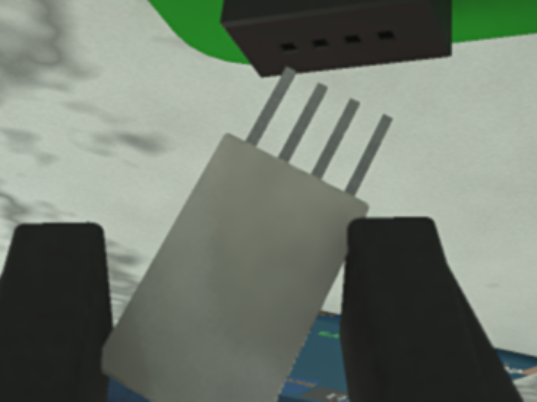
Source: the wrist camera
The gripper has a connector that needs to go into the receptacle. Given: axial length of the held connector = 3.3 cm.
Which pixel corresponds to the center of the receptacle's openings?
(335, 42)

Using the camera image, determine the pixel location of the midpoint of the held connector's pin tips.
(338, 93)

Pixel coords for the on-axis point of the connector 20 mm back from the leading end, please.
(241, 278)

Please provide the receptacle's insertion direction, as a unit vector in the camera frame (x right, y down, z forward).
[0.11, -0.84, 0.53]

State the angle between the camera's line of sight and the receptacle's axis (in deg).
57.2

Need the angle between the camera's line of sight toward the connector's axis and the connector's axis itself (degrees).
70.4

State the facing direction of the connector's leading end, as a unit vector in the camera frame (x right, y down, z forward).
[0.47, -0.82, 0.34]

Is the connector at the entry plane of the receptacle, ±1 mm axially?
No

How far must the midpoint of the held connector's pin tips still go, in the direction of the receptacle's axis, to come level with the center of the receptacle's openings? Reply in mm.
7 mm

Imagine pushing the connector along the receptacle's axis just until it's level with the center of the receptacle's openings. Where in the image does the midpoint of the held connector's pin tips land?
(343, 37)

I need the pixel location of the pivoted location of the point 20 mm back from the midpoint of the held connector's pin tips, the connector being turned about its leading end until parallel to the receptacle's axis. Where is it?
(323, 295)

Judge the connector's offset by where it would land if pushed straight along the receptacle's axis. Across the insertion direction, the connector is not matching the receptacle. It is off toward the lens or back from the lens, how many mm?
Toward the lens, 1 mm.

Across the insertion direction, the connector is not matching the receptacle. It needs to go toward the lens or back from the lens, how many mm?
Back from the lens, 1 mm.

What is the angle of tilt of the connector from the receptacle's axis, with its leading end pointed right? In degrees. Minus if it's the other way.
22.0

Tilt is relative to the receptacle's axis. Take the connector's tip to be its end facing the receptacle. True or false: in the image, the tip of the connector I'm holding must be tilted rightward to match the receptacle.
False

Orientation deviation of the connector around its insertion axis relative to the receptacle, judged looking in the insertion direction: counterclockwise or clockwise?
clockwise

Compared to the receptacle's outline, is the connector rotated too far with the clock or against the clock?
with

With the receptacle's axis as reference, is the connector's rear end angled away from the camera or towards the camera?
Away

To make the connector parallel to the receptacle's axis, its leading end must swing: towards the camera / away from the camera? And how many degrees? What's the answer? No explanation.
8.5 deg away
